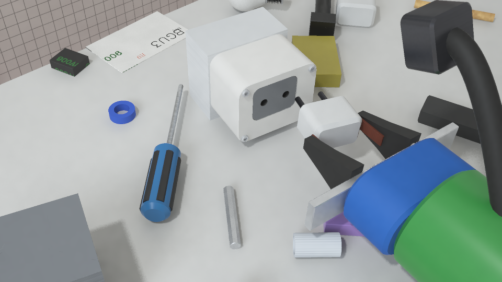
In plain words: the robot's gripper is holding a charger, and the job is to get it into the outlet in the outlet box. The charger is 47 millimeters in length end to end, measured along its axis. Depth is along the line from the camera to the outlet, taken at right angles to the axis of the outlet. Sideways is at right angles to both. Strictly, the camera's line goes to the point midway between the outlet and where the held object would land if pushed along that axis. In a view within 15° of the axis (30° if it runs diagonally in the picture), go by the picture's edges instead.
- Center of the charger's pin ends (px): (308, 95)
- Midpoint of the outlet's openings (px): (275, 98)
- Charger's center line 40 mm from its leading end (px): (334, 130)
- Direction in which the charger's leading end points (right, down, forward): [-0.38, -0.66, 0.65]
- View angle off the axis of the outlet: 52°
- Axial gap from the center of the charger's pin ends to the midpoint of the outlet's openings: 8 mm
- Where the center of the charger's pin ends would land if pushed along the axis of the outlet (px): (302, 89)
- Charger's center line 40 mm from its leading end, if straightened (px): (341, 127)

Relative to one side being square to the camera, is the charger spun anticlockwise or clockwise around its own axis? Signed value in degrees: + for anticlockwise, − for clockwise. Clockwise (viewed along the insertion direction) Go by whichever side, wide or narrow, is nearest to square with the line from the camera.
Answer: -33

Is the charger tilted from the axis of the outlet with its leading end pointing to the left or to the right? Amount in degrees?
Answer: Right, 7°

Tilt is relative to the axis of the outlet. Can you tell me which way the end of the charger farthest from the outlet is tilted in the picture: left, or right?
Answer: Left

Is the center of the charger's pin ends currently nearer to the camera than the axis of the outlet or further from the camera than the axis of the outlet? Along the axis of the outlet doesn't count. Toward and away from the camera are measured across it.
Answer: Further

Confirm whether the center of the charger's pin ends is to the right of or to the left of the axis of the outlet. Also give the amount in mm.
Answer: Right, 19 mm

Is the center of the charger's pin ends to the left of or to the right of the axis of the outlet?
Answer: Right
